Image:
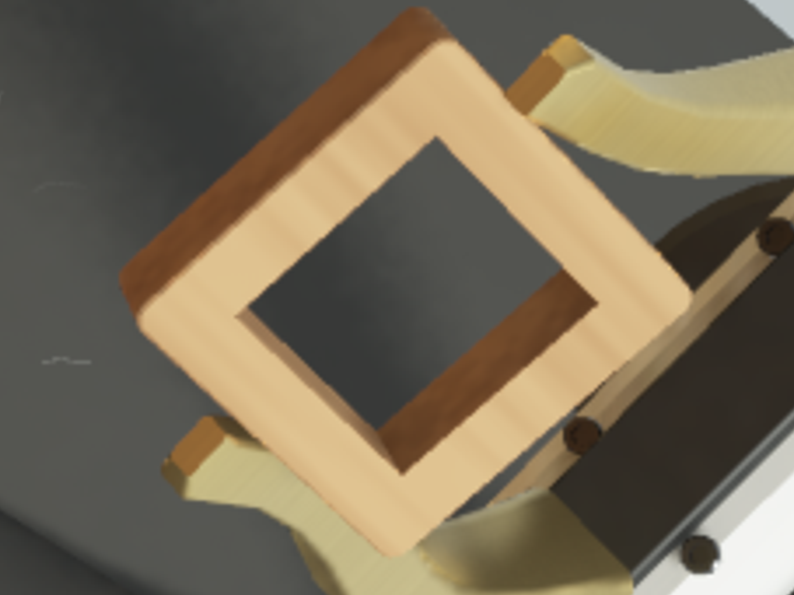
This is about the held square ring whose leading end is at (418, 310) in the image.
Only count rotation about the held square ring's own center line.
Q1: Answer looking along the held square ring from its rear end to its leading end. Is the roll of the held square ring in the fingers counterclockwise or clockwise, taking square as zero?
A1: Counterclockwise
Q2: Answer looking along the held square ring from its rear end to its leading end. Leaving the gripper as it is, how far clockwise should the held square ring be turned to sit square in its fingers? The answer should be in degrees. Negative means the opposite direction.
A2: 6
